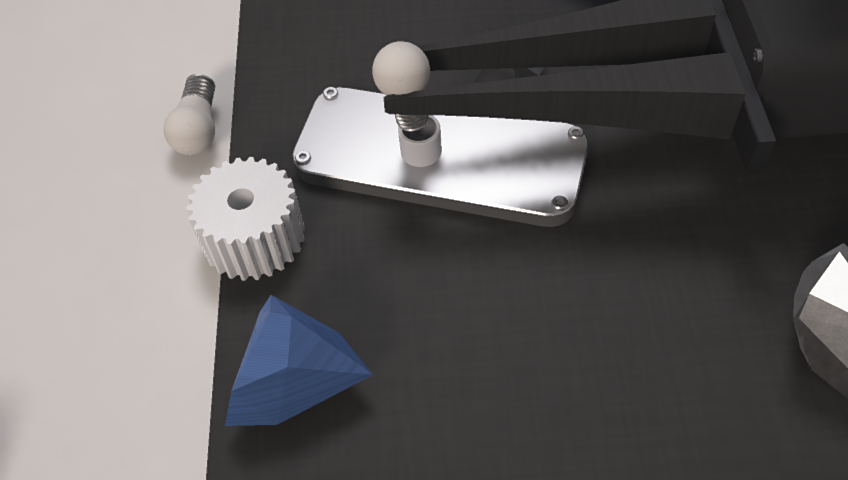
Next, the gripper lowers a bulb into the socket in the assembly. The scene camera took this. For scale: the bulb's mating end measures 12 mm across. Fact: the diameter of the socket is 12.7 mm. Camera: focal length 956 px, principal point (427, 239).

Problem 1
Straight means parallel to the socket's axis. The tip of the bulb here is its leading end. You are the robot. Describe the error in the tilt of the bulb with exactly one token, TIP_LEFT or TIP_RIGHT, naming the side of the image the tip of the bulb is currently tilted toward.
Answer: TIP_RIGHT
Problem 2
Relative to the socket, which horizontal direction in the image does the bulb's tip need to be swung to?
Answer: Left
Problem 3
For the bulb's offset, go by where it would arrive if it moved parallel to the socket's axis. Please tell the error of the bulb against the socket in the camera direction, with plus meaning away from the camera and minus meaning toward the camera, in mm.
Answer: -2.0 mm
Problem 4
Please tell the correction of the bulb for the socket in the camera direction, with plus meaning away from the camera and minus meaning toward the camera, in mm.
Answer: +2.0 mm
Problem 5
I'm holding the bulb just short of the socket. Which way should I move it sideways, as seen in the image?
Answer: Right.
